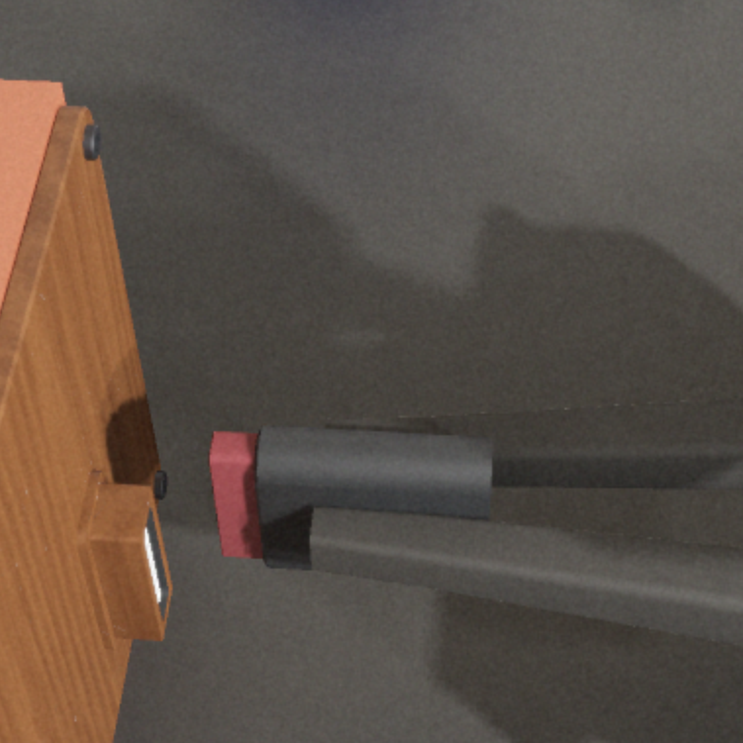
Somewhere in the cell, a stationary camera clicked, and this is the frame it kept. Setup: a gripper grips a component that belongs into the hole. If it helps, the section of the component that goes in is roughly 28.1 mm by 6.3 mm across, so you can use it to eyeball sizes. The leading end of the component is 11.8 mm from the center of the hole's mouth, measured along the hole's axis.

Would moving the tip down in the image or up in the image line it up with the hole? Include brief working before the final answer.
Tip at (217, 495), hole at (157, 565)
Gap along the axis ≈ 11.8 mm
Pushed straight in, it lands at (147, 491)
Its miss has a component of 73.6 px up in the image
Scale that way ≈ 6.0 px/mm
Offset = 73.6 / 6.0 = 12.3 mm
So: Down

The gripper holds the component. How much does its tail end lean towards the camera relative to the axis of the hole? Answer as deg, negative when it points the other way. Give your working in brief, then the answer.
If it were straight, the component would be seen about 81° from end-on
It's seen about 81° from end-on
Its tail end leans 81 - 81 = 0°
So: 0

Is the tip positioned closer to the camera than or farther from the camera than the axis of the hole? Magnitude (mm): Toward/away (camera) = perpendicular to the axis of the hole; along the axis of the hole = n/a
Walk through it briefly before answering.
Tip at (217, 495), hole at (157, 565)
Gap along the axis ≈ 11.8 mm
Pushed straight in, it lands at (147, 491)
Its miss has a component of 15.1 px closer to the camera
Scale that way ≈ 1.1 px/mm
Offset = 15.1 / 1.1 = 13.7 mm
So: 13.7 mm closer
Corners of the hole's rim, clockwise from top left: (150, 502), (169, 591), (163, 624), (143, 537)
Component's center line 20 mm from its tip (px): (339, 502)
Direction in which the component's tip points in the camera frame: [-1.00, -0.05, 0.08]
